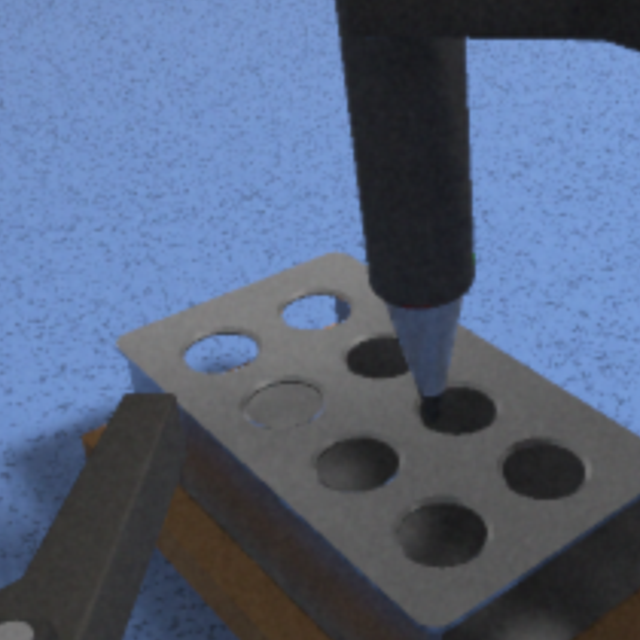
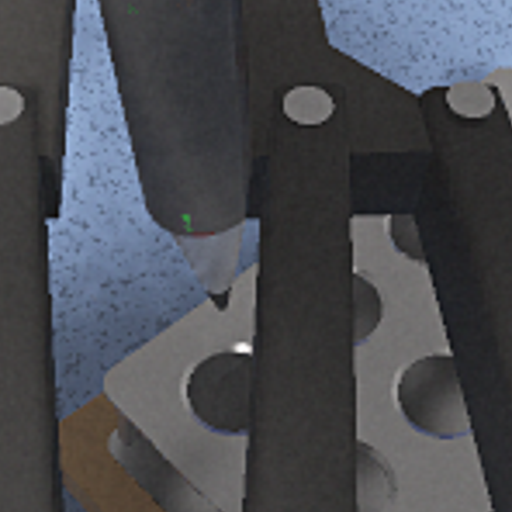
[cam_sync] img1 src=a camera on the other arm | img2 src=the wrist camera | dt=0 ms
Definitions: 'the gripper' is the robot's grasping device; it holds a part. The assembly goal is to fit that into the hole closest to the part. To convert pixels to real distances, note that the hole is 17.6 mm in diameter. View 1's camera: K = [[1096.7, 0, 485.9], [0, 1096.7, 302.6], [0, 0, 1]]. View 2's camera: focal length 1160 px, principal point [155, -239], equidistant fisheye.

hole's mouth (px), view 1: [442, 530]
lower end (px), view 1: [433, 419]
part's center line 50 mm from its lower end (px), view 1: [414, 184]
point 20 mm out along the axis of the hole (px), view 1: [440, 450]
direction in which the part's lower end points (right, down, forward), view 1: [0.03, 0.77, 0.64]
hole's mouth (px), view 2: [234, 388]
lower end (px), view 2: [222, 306]
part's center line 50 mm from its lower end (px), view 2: [187, 113]
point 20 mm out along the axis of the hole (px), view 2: [240, 339]
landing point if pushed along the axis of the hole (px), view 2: [215, 384]
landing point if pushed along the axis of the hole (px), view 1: [437, 543]

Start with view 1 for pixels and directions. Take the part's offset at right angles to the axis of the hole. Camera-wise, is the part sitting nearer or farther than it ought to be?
nearer

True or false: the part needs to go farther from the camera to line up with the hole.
True

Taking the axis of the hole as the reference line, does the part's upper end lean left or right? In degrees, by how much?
left, 2.2 deg

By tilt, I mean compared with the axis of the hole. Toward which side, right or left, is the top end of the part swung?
left

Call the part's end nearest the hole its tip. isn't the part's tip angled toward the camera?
no

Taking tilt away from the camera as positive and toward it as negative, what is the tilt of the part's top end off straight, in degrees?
-7.6°

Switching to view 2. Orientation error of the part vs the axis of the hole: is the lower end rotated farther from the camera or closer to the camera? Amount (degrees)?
closer, 1.0 deg

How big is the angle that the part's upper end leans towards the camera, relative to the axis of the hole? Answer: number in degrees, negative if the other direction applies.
-1.0
